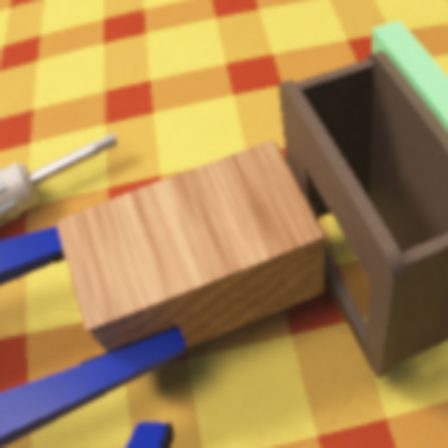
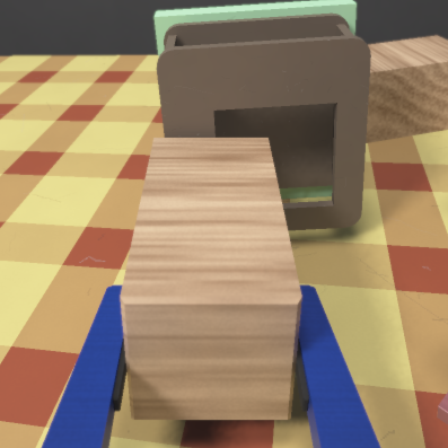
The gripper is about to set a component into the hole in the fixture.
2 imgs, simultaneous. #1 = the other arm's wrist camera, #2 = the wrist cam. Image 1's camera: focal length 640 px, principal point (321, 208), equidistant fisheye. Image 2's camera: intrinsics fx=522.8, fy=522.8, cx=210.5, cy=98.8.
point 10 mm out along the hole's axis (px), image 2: (279, 175)
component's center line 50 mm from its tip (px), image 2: (211, 289)
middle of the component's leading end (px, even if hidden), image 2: (211, 184)
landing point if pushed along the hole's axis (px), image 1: (306, 215)
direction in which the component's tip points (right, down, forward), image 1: [0.91, -0.35, 0.22]
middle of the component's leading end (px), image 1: (301, 217)
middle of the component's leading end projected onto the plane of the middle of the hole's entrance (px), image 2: (211, 182)
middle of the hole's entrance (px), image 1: (336, 259)
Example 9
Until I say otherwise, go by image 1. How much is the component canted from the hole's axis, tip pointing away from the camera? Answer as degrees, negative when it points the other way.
0
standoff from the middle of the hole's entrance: 1.7 mm
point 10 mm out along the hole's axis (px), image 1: (305, 272)
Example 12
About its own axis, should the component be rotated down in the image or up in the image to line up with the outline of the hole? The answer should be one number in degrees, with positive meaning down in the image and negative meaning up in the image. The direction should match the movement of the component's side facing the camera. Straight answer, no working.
-4
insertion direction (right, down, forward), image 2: [0.00, -0.40, 0.92]
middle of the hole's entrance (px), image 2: (276, 160)
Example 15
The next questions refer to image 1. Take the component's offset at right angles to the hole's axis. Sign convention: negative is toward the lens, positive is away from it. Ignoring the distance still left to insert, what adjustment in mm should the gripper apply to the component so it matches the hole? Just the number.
-18.2
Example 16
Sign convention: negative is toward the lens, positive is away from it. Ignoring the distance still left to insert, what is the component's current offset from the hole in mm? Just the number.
18.2
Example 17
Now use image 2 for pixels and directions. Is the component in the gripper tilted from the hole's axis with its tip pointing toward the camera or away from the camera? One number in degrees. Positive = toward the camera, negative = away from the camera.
0
